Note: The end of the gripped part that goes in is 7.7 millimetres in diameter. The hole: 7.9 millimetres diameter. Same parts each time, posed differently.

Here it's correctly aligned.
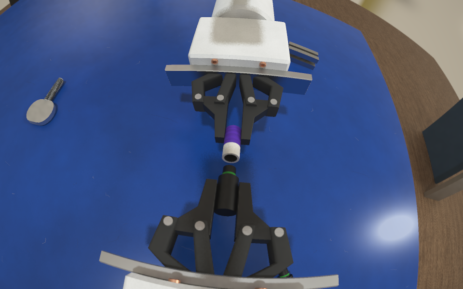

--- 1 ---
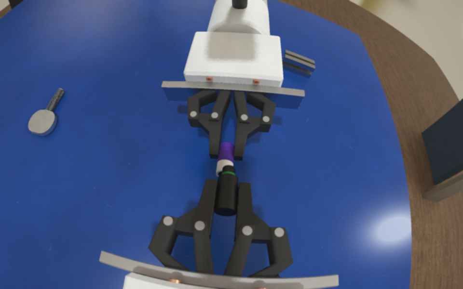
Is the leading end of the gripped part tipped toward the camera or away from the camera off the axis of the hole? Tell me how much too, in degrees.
away, 2 degrees
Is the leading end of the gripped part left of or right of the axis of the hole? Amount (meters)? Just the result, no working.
right, 0.0026 m
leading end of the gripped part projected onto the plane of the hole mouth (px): (229, 164)
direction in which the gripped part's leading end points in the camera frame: [0.06, -0.76, 0.65]

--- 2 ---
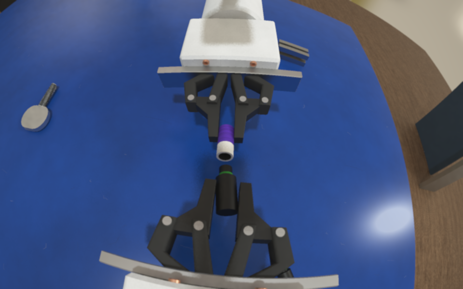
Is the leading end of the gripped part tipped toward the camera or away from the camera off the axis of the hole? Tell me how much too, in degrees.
0 degrees
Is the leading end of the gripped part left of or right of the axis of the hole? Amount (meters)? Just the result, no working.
right, 0.0009 m
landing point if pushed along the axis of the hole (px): (226, 154)
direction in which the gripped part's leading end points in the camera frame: [-0.04, -0.79, 0.61]

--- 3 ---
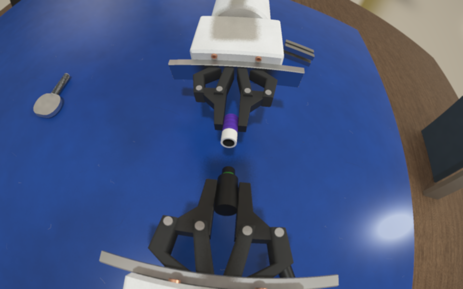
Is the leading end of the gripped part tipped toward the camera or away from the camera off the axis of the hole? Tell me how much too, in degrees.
away, 10 degrees
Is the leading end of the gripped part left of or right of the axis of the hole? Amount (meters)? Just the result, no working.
right, 0.0018 m
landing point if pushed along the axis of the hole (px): (231, 141)
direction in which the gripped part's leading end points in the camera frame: [0.04, -0.66, 0.75]

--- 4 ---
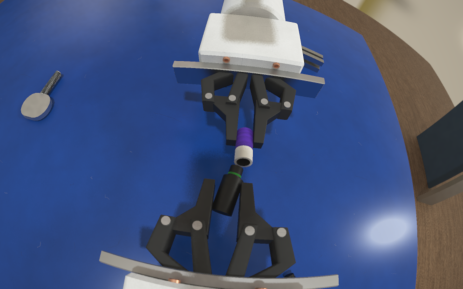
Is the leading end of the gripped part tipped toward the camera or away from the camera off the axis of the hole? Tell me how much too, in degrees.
toward, 11 degrees
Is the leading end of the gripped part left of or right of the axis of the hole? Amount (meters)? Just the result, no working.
left, 0.0033 m
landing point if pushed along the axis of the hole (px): (237, 163)
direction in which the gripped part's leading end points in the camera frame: [0.32, -0.84, 0.44]

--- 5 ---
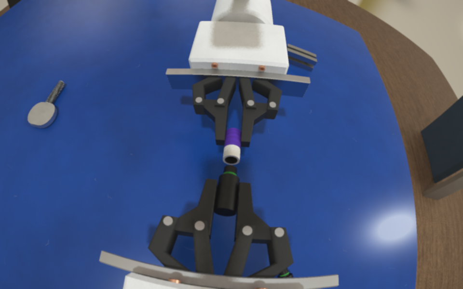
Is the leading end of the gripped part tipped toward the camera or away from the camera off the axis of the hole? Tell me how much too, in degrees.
away, 1 degree
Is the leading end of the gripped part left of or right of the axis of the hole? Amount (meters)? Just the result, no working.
right, 0.0002 m
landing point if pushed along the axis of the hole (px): (231, 157)
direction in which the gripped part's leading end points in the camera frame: [0.11, -0.76, 0.64]
